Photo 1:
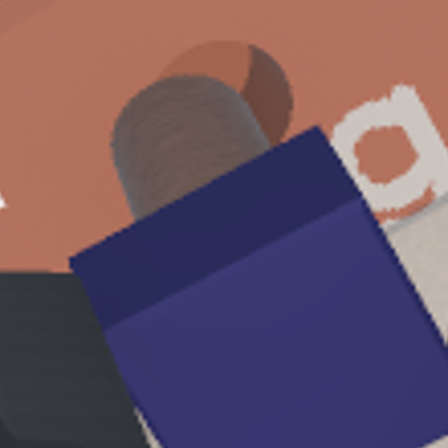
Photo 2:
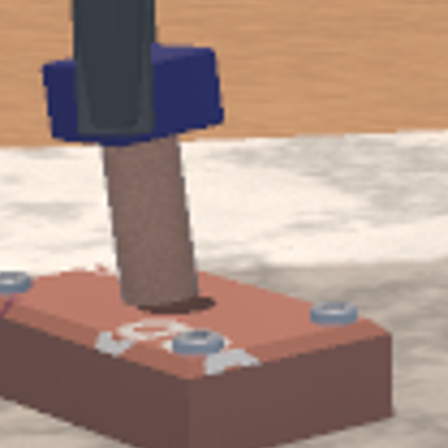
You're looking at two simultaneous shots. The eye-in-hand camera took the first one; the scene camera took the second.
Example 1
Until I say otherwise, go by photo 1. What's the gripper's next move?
Swing the gripped part's tail end 5 degrees toward the top of the picture, pivoting on its leading end. Shift the gripped part 2.7 mm to the right and 2.2 mm toward the top of the picture. Then guide it straight in.
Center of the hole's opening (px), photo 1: [218, 111]
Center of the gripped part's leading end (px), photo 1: [182, 140]
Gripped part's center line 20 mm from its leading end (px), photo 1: [239, 264]
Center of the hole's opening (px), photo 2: [176, 304]
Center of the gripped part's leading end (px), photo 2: [160, 296]
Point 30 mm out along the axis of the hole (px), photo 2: [168, 95]
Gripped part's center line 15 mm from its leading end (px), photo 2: [146, 193]
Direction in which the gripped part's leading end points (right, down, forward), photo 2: [0.10, 0.98, 0.19]
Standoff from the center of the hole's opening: 0.7 mm
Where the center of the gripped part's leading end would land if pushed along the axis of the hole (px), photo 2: [161, 300]
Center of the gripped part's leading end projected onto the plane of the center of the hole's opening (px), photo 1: [181, 138]
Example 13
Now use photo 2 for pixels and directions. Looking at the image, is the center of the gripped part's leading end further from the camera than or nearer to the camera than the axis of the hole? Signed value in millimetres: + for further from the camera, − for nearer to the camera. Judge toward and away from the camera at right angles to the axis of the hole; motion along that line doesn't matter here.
2.7
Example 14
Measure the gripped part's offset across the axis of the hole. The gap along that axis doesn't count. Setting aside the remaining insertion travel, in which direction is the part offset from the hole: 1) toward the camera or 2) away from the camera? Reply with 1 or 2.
2
